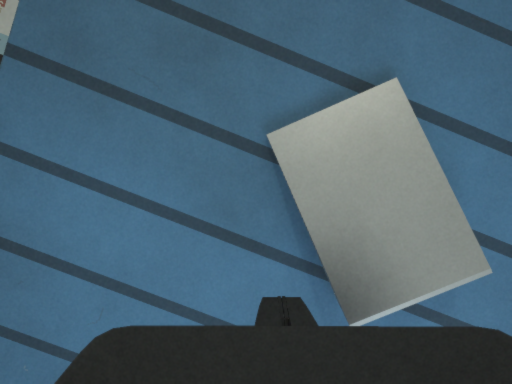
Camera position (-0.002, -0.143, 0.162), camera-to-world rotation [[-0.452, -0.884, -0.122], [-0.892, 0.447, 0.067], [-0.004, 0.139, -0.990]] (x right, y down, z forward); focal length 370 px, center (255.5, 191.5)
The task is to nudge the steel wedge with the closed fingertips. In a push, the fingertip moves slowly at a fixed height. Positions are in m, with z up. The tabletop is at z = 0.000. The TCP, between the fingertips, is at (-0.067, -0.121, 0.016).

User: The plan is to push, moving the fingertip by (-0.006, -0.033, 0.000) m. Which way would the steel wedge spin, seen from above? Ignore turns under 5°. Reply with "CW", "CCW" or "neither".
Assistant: CCW
